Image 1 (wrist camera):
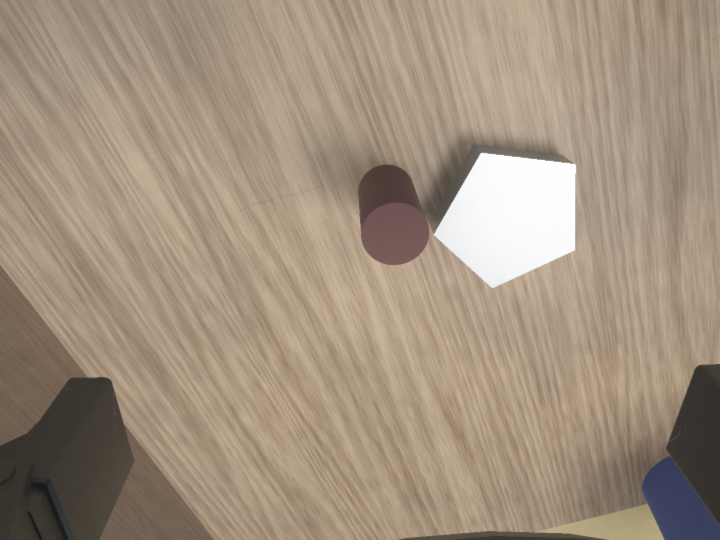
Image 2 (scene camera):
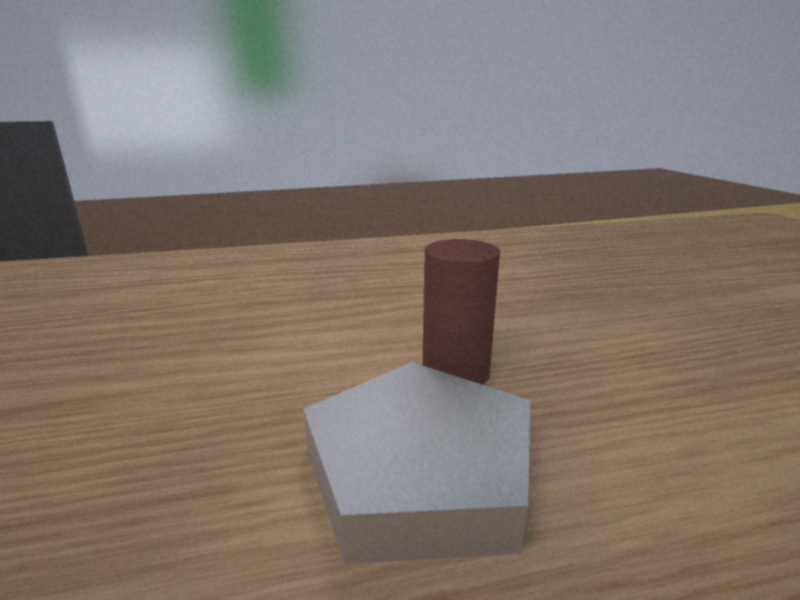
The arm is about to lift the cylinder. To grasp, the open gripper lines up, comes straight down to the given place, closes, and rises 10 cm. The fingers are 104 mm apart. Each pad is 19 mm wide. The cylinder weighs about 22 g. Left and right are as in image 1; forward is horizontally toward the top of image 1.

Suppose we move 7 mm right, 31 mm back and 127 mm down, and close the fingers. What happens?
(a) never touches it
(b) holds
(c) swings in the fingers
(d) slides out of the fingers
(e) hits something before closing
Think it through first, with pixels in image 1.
Open fingertips: (265, 261) and (508, 257)
Their height above the table: 26 mm
Way in: clear.
The fingers overlap it by 22 mm from their tips.
They meet a corner or a slope.
That's too steep for friction to hold.
Answer: d

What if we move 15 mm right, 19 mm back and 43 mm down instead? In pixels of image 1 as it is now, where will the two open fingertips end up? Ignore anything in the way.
(250, 360) and (623, 352)
